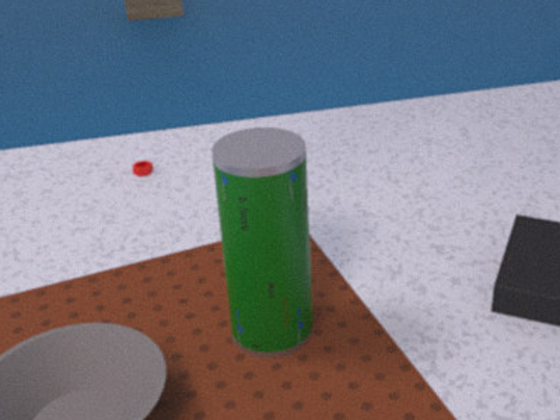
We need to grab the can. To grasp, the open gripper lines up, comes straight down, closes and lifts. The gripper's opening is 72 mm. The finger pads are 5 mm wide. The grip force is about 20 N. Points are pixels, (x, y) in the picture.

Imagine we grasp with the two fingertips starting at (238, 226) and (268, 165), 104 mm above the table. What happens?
It's held firmly, and lifts cleanly.
